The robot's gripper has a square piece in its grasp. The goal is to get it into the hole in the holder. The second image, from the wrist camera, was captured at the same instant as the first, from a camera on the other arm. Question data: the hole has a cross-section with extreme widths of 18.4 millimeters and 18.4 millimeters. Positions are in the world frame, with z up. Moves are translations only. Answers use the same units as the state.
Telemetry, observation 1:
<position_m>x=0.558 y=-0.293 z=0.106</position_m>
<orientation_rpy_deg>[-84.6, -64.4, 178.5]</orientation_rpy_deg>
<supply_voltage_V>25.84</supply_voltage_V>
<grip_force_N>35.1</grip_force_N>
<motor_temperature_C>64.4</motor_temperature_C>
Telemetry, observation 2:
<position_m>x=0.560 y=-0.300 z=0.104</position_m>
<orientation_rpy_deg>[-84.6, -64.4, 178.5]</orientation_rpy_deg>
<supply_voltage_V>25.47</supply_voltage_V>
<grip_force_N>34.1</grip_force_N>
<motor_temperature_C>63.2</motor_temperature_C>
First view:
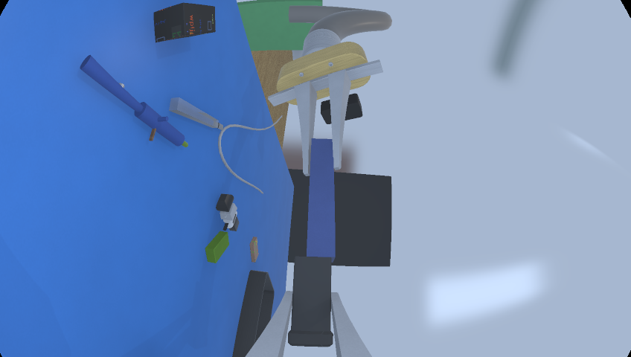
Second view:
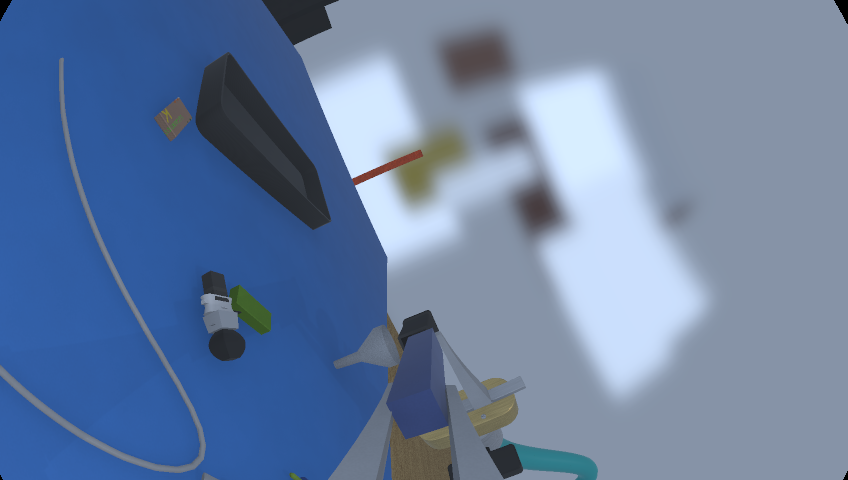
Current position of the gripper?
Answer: x=0.560 y=-0.300 z=0.104
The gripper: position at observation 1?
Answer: x=0.558 y=-0.293 z=0.106
